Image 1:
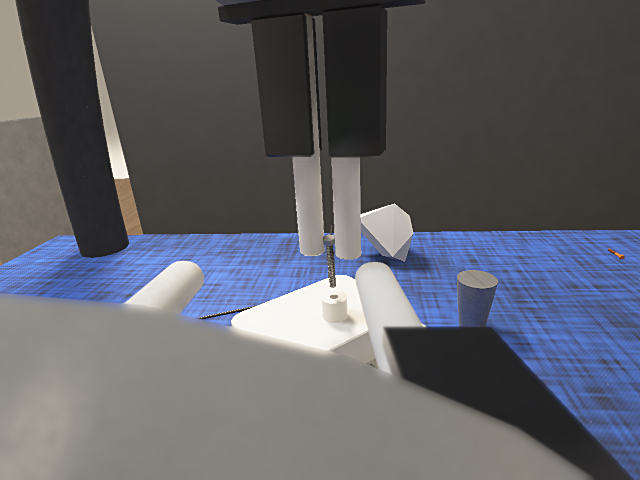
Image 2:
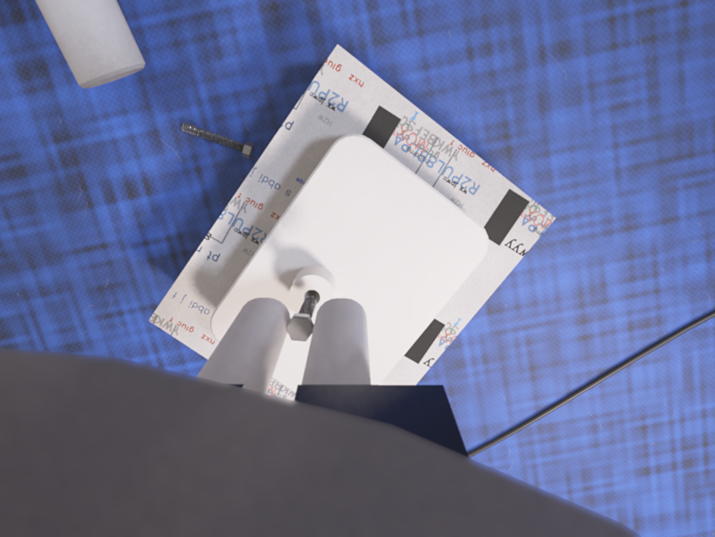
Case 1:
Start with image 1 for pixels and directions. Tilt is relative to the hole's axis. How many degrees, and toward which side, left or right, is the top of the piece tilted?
1.5 degrees, left
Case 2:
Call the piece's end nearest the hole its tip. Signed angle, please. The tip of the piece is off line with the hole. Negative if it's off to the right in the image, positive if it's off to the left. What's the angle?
-1.5°
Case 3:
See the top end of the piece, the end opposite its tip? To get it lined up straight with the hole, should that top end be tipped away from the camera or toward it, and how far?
Away from the camera, 5.3 degrees.
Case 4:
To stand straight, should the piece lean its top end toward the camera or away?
away
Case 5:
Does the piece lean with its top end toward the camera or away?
toward
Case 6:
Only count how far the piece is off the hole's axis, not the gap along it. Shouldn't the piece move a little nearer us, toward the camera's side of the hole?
No
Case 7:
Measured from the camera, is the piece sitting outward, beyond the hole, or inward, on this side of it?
Inward
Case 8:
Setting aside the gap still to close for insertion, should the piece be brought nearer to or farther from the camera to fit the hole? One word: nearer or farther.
farther
